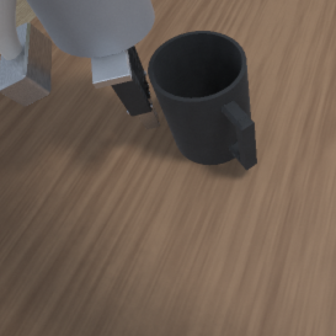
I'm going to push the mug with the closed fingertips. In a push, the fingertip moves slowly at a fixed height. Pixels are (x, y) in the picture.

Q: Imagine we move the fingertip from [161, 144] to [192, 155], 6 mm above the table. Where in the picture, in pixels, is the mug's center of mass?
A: [211, 110]

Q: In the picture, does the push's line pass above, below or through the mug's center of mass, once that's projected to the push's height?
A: Below it

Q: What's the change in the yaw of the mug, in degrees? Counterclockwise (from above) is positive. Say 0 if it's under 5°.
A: 17
